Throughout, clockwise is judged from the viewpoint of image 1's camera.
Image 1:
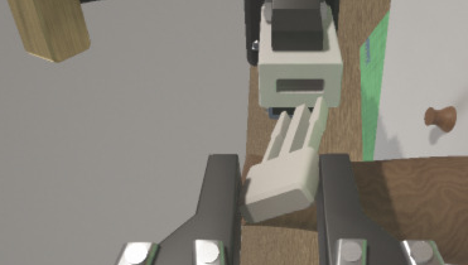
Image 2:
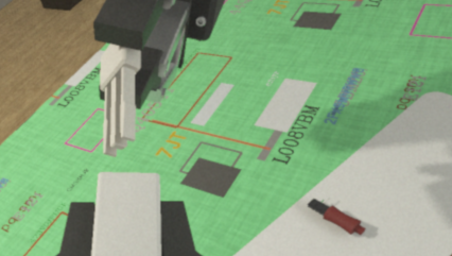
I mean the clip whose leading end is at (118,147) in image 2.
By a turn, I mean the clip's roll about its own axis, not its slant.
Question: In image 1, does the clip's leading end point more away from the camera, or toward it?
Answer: Away
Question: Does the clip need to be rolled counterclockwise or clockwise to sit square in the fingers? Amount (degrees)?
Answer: 30.5 deg clockwise
